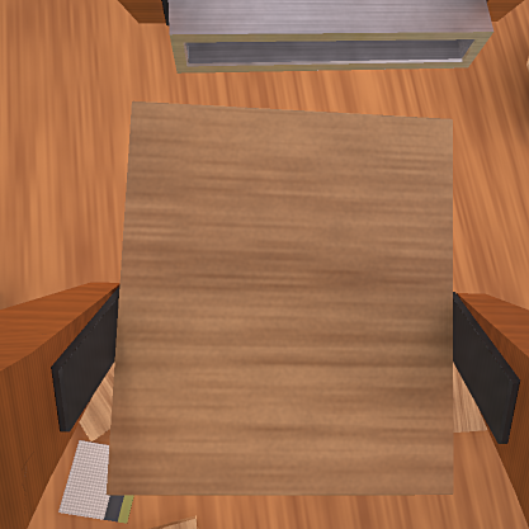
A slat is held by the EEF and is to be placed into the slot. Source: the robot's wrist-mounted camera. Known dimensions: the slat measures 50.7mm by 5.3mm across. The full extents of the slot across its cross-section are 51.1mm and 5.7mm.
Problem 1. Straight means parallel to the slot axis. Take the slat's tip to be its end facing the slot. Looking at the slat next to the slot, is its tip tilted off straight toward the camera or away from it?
Its tip is tilted off toward the camera.
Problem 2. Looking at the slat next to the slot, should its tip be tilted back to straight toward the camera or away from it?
Its tip should be tilted back away from the camera.
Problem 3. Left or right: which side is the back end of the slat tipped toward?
Left
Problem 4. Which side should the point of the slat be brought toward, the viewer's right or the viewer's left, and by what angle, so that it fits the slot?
The viewer's left, 8°
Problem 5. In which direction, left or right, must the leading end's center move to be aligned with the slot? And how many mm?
7.8 mm right
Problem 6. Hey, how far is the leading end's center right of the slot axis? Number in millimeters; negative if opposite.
-7.8
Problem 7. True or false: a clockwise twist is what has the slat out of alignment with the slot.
False
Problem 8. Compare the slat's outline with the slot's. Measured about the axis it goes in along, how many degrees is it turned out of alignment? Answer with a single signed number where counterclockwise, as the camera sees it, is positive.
+2 degrees
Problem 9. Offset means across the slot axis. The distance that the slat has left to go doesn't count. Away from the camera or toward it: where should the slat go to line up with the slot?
Away from it
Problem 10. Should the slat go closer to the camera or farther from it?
Farther
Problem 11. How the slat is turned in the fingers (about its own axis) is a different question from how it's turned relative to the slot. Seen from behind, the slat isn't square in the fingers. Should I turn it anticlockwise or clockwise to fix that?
anticlockwise
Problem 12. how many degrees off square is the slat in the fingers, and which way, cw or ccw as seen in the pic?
4° cw
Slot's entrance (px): (333, 52)
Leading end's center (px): (294, 115)
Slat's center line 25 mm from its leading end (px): (290, 269)
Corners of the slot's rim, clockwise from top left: (185, 43), (475, 40), (461, 60), (188, 65)
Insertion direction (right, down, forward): [-0.10, -0.96, 0.28]
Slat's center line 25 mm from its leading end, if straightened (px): (311, 264)
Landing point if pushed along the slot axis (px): (286, 43)
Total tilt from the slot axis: 13 deg
